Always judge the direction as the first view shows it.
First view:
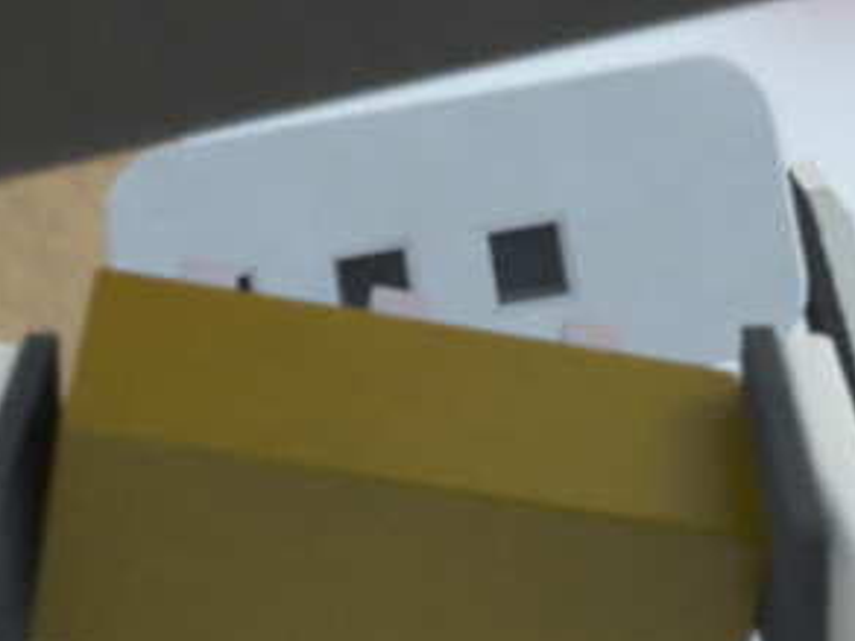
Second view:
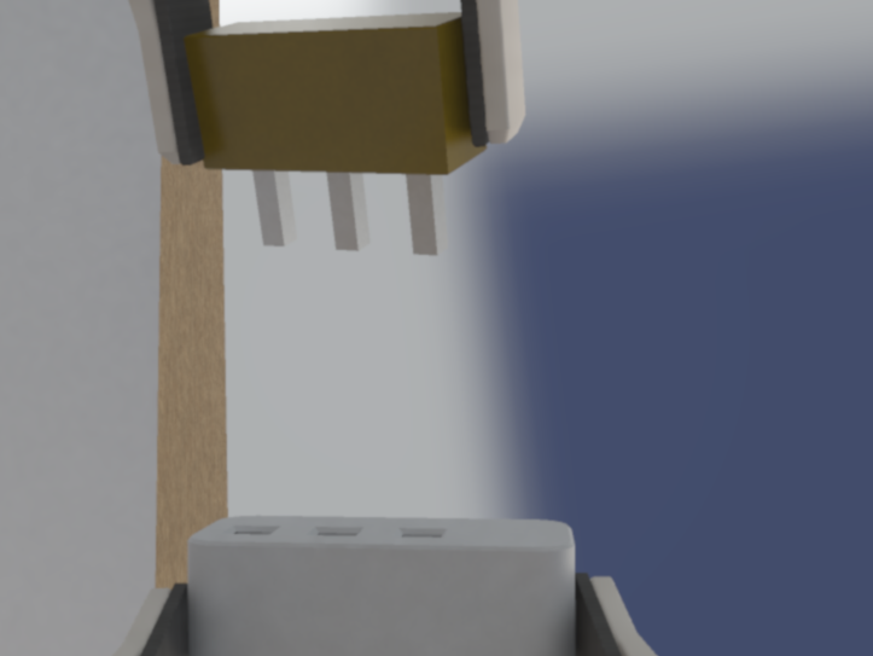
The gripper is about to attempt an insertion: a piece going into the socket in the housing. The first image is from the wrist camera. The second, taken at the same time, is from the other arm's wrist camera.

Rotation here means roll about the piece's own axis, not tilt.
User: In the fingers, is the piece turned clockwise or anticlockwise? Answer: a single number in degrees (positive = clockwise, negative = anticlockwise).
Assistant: 12
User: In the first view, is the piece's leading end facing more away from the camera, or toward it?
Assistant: Away
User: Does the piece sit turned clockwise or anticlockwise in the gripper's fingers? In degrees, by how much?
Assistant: Clockwise, 12°
